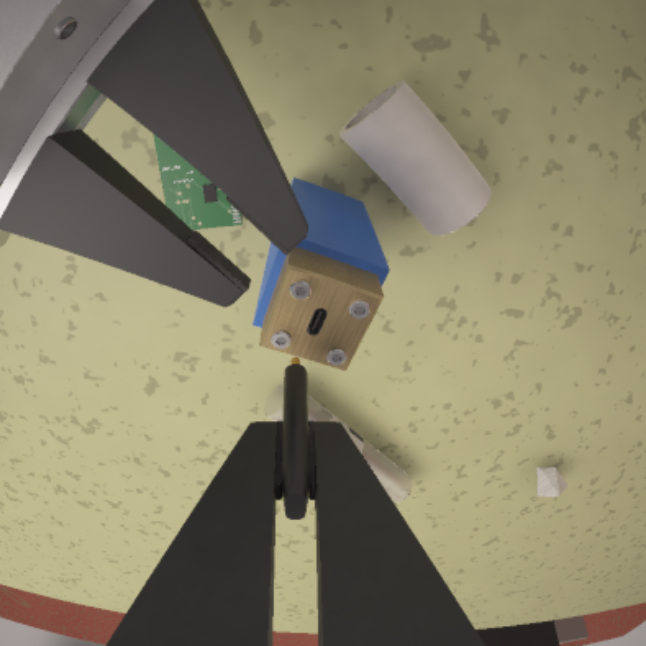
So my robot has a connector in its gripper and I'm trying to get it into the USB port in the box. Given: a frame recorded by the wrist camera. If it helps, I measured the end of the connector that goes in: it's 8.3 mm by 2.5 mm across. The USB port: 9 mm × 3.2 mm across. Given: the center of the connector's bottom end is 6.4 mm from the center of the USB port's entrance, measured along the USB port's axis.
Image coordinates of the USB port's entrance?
(317, 322)

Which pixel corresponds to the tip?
(295, 367)

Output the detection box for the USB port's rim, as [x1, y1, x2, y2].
[308, 309, 326, 334]

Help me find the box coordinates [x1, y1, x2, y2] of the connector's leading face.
[291, 356, 299, 378]

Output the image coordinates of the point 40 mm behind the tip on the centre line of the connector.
(295, 476)

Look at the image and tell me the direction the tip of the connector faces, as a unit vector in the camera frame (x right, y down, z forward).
[0.00, -0.68, 0.73]

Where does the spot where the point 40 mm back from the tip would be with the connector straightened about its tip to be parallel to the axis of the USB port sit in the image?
(290, 473)

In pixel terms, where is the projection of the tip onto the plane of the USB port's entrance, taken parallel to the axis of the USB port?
(296, 355)

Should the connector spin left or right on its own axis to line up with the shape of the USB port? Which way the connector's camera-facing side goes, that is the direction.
right

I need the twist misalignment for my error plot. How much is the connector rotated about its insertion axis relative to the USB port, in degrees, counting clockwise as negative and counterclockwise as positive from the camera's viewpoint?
19°

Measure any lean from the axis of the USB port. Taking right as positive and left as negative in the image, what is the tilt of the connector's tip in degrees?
-2°

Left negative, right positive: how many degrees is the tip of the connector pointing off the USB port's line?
-2°

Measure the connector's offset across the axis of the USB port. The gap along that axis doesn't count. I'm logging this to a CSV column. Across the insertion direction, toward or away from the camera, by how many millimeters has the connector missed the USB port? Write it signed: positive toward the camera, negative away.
-12.0

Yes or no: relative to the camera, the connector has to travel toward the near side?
Yes

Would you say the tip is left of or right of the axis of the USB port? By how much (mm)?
left, 6.0 mm

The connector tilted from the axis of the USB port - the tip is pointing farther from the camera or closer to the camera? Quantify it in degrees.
closer, 2°
